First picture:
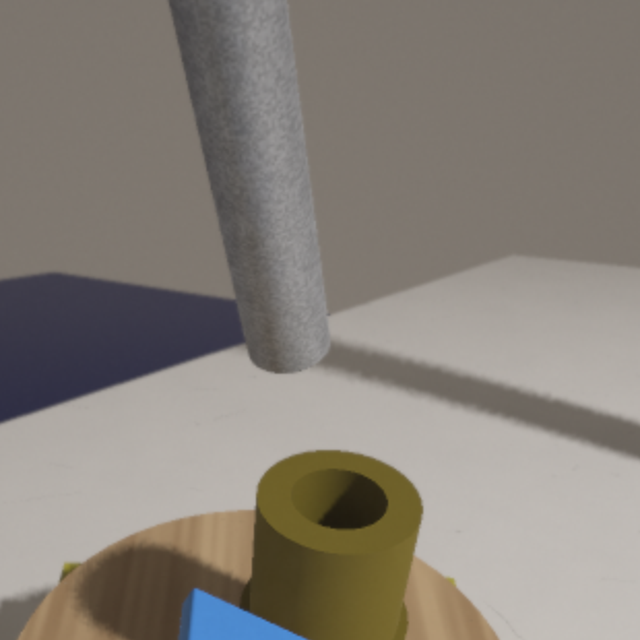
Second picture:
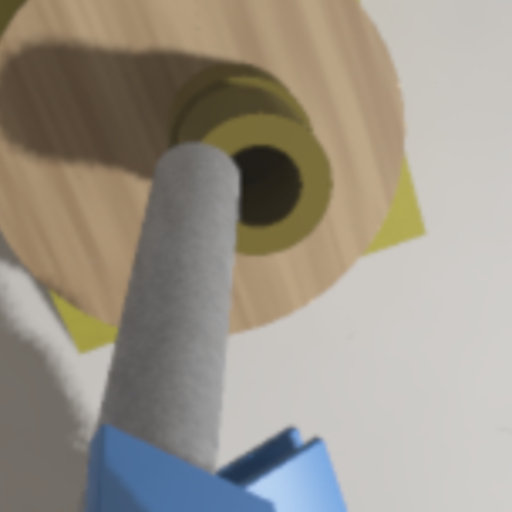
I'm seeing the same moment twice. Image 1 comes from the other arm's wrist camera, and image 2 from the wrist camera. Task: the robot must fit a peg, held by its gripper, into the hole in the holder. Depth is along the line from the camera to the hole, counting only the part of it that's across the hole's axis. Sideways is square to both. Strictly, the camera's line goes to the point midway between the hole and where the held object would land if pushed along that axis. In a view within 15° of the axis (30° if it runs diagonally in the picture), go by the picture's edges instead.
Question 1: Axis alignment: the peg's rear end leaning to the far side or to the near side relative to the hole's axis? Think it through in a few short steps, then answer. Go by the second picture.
Leading end at (196, 176)
50 mm back along its center line: (165, 380)
If it were straight, that would be at (224, 301)
The difference has a component of 64.7 px to the far side
At about 7.19 px/mm, that's 64.7 / 7.19 = 9.0 mm
Its rear end leans asin(9.0 / 50) = 10° that way, so its leading end points to the near side
Answer: Far side
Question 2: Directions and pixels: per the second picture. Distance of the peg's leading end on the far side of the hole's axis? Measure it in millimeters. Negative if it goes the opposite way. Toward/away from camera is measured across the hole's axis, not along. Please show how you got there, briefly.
The second picture: leading end at (196, 176), hole at (259, 186)
The first picture: leading end at (290, 351), hole at (339, 497)
Let g be the gap along the axis, d the offset away from the second picture's camera, and s the offset to the right in the second picture
s ≈ -10.5 mm
In the second picture it looks -5.8 mm out along the axis: 0.33 g + 0.94 d + 0.08 s = -5.8
In the first picture it looks 24.7 mm out along the axis: 0.79 g - 0.61 d + 0.09 s = 24.7
Solving: g = 22.3 mm, d = -13.1 mm
Answer: -13.1
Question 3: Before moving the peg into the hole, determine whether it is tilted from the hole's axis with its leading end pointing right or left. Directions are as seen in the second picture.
Right
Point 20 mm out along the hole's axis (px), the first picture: (352, 404)
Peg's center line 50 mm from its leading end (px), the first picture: (238, 58)
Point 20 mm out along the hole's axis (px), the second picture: (274, 220)
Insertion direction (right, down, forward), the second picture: [0.00, -0.47, 0.88]
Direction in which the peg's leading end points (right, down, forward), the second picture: [0.13, -0.66, 0.73]
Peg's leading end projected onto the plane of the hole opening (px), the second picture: (189, 143)
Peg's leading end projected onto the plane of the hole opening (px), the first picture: (281, 453)
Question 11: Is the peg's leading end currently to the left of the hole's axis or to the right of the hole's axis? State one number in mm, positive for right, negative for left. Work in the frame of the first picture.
-11.7
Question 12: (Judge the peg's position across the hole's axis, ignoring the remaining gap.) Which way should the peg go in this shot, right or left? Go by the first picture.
It should go right.
